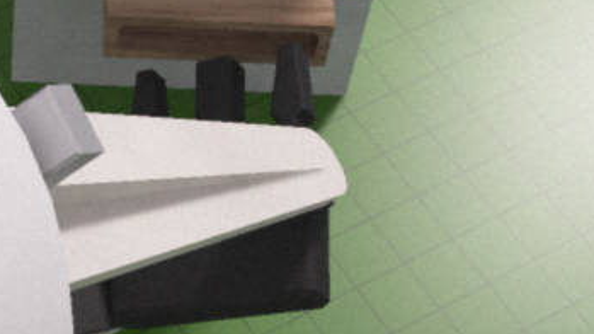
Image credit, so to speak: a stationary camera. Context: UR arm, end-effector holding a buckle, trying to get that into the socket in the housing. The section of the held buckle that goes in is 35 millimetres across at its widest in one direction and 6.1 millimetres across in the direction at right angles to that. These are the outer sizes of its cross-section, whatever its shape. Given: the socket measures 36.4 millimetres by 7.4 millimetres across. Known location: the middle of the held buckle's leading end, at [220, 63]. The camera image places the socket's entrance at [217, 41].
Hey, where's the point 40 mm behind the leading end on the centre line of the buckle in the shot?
[217, 273]
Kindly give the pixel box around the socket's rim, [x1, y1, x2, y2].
[115, 24, 320, 58]
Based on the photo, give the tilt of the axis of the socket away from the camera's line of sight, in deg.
52°
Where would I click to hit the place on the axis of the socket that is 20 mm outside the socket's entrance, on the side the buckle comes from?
[220, 132]
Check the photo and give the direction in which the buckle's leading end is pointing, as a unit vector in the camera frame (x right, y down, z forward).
[0.05, -0.91, 0.41]
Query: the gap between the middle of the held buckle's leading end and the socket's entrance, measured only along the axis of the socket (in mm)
3 mm
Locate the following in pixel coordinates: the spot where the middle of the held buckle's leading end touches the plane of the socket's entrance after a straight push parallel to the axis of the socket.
[220, 50]
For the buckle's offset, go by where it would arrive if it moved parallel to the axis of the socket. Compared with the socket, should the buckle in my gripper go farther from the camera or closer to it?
It should go closer to the camera.
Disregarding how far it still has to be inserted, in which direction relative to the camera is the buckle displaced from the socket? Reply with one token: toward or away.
away
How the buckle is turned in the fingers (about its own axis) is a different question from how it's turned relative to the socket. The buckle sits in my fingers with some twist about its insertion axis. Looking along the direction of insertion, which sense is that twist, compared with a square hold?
Clockwise
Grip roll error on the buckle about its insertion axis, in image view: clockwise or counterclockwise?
clockwise
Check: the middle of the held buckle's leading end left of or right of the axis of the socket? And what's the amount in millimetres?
0 mm
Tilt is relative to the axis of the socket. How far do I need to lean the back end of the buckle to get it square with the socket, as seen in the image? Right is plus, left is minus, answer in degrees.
3°
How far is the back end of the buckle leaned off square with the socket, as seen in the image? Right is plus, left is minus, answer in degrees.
-3°
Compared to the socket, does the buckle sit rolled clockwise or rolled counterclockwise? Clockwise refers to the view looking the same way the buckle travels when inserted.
counterclockwise
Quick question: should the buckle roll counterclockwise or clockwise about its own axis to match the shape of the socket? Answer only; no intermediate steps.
clockwise
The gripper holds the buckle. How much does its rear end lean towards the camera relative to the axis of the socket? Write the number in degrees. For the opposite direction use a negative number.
-12
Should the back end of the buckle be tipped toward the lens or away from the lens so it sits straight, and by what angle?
Toward the lens, 12°
